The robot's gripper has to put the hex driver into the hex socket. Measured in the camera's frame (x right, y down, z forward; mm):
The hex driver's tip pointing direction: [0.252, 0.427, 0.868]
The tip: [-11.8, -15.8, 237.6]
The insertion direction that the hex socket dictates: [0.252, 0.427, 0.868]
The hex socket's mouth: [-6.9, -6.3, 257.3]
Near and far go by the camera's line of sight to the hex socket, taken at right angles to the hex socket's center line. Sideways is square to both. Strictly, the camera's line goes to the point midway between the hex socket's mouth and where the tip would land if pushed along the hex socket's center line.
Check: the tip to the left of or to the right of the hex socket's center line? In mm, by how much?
1 mm right
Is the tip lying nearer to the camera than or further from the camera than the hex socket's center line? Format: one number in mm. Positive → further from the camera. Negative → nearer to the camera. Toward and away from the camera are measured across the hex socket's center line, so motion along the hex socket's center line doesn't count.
-1
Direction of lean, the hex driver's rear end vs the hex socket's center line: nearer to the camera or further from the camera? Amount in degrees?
0 degrees
